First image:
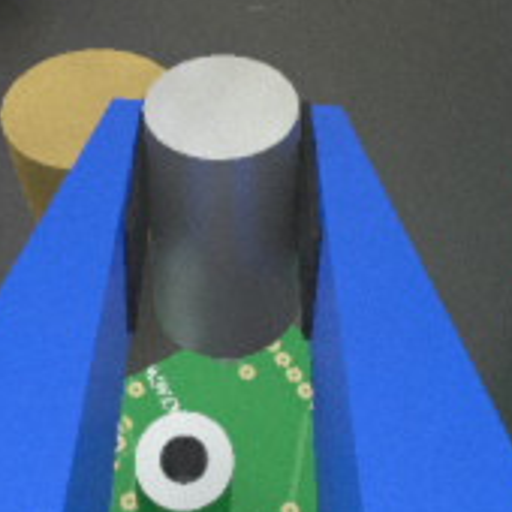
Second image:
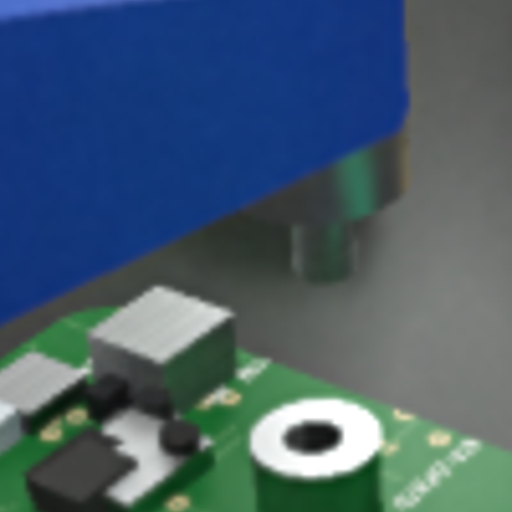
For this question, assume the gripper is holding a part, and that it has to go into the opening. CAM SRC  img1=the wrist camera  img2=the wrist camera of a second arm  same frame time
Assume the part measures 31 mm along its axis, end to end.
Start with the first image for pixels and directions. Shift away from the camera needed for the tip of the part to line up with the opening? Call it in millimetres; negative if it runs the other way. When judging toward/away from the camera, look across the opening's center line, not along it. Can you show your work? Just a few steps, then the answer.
The first image: tip at (227,344), opening at (184,458)
The second image: tip at (326,270), opening at (314,437)
Let g be the gap along the axis, d the offset away from the first image's camera, and s the offset to the right in the first image
s ≈ 4.3 mm
In the first image it looks 9.7 mm out along the axis: 0.51 g + 0.86 d - 0.03 s = 9.7
In the second image it looks 12.7 mm out along the axis: 0.82 g + 0.18 d - 0.54 s = 12.7
Solving: g = 18.2 mm, d = 0.6 mm
Final answer: -0.6

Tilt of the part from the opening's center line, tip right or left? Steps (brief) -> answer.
Tip at (227,344)
30 mm back along its center line: (221,110)
If it were straight, that would be at (236,109)
The difference has a component of 15.8 px left
At about 11.84 px/mm, that's 15.8 / 11.84 = 1.3 mm
Its tail end leans asin(1.3 / 30) = 2° that way, so its tip points right
Final answer: Right

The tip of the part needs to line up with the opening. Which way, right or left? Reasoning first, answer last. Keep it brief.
Tip at (227,344), opening at (184,458)
Gap along the axis ≈ 18.1 mm
Pushed straight in, it lands at (223,454)
Its miss has a component of 39.3 px right
Scale that way ≈ 9.23 px/mm
Offset = 39.3 / 9.23 = 4.3 mm
Final answer: Left

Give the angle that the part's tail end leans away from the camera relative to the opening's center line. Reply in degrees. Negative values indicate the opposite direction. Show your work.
Tip at (227,344)
30 mm back along its center line: (221,110)
If it were straight, that would be at (236,109)
The difference has a component of 0.6 px toward the camera
At about 7.94 px/mm, that's 0.6 / 7.94 = 0.1 mm
Its tail end leans asin(0.1 / 30) = 0° that way
Final answer: 0
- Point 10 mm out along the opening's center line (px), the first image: (184,400)
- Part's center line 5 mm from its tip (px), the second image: (321,212)
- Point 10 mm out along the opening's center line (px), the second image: (306,334)
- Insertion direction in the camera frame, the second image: [0.09, 0.81, 0.58]
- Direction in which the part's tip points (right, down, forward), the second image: [0.11, 0.83, 0.54]
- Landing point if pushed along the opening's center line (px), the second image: (339,462)

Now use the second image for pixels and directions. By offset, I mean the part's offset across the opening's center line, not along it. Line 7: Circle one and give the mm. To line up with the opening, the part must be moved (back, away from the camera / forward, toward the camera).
Back, away from the camera, 3.9 mm

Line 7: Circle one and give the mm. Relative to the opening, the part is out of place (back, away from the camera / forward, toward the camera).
Forward, toward the camera, 3.9 mm
